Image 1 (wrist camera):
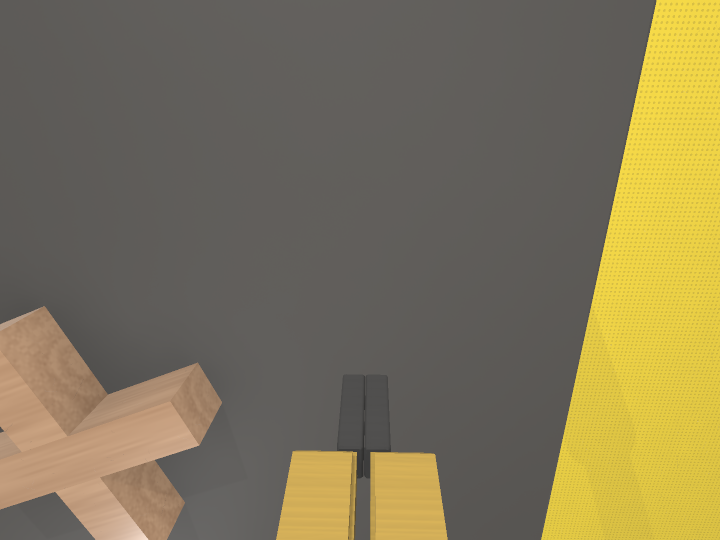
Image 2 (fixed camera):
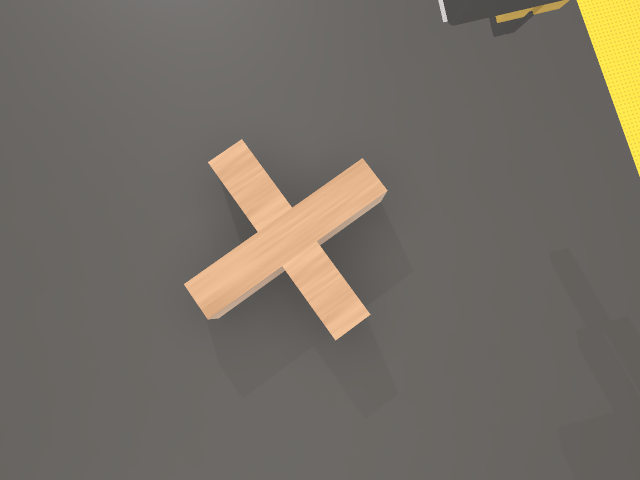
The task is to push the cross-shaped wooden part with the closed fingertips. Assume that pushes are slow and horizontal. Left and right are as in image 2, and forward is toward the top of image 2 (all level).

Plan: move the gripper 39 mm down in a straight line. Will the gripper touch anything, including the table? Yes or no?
No
